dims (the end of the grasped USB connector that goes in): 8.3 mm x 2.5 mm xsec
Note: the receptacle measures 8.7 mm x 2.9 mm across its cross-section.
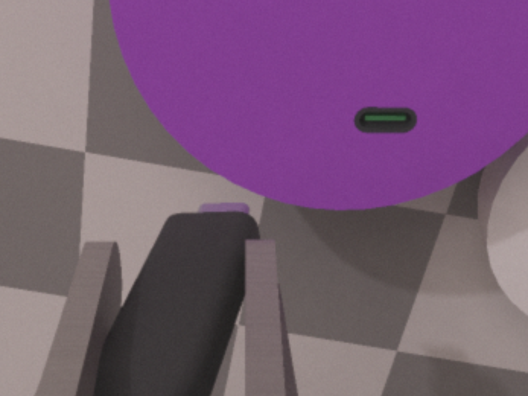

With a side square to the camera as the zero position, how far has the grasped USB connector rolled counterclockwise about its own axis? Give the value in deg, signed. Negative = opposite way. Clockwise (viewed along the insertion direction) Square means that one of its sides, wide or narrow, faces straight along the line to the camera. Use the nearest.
30

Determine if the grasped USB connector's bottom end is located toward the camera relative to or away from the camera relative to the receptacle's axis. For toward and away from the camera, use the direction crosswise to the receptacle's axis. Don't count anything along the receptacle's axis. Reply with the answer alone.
Away

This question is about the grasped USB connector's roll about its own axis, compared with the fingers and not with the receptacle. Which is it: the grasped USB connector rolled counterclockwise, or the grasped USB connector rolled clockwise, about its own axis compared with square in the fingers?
Counterclockwise

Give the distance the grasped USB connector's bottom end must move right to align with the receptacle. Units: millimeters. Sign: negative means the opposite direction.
25.9

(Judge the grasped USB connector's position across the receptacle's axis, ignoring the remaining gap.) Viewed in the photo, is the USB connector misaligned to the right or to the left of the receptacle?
Left

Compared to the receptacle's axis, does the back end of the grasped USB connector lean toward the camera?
No

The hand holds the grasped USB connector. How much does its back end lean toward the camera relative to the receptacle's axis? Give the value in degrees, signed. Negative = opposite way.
-2

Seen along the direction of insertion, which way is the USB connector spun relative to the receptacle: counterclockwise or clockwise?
It's spun counterclockwise.

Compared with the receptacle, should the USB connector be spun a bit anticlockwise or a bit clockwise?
clockwise

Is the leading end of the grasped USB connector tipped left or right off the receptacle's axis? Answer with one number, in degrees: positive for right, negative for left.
9

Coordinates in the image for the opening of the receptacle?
[385, 120]

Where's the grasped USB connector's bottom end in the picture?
[224, 208]

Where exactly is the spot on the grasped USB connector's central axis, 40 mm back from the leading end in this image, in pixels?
[149, 384]

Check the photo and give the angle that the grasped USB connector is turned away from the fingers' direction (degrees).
12°

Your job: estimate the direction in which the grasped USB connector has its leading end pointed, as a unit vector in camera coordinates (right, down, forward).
[0.21, -0.62, 0.75]

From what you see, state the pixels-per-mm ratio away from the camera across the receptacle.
5.6

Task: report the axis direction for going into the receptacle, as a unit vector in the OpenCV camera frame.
[0.06, -0.61, 0.79]

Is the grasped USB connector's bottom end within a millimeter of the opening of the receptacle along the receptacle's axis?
No

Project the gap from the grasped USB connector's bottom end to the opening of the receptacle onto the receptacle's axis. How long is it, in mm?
18.4 mm

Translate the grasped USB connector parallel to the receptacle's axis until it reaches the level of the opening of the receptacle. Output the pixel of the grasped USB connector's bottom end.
[232, 154]

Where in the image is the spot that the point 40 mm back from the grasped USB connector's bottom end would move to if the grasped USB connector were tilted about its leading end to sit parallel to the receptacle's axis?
[199, 380]
